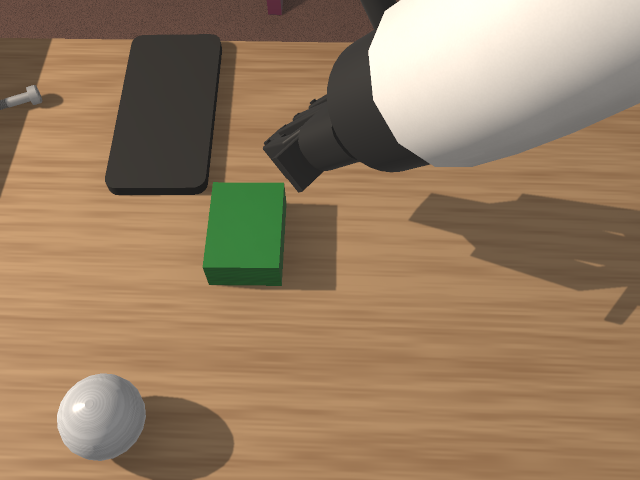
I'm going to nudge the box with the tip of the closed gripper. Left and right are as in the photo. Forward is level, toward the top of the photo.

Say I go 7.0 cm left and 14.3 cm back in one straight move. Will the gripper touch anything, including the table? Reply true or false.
false
